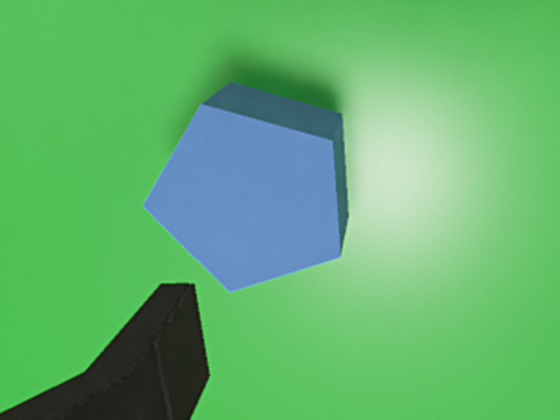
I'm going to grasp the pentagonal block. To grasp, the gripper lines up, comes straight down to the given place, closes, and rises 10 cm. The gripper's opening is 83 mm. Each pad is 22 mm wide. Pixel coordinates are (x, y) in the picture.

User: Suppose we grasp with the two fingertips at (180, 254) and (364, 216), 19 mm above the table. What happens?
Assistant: It's held firmly, and lifts cleanly.
